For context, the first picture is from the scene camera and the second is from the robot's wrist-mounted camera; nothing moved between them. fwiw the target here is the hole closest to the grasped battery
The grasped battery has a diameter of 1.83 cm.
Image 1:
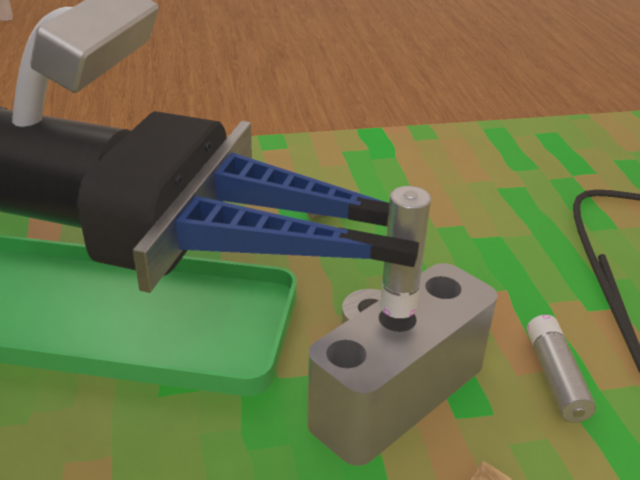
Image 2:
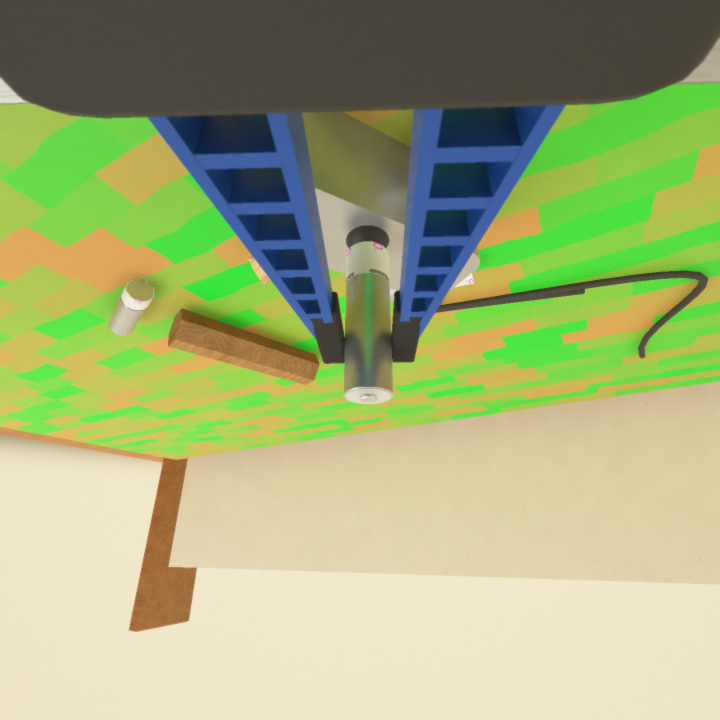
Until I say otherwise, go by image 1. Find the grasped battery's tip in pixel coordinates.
x=398, y=306
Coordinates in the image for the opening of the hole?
x=397, y=318
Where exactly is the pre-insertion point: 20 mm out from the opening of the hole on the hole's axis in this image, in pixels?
x=401, y=288
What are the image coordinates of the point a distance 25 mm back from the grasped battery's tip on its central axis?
x=402, y=266
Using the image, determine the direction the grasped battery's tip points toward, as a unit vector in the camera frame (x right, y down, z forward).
[-0.02, 0.81, 0.59]
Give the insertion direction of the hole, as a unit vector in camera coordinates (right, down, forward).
[-0.02, 0.81, 0.59]
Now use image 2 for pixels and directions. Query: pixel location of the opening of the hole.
x=367, y=241
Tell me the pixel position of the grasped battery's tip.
x=367, y=255
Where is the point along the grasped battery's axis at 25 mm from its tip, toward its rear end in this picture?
x=367, y=304
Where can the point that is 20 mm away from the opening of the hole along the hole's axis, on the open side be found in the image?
x=367, y=278
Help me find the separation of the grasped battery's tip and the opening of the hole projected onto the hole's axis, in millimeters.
8.1 mm
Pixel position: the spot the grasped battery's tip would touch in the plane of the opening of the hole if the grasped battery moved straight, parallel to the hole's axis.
x=367, y=240
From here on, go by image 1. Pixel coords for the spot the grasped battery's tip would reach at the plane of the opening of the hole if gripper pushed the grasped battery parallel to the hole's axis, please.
x=396, y=318
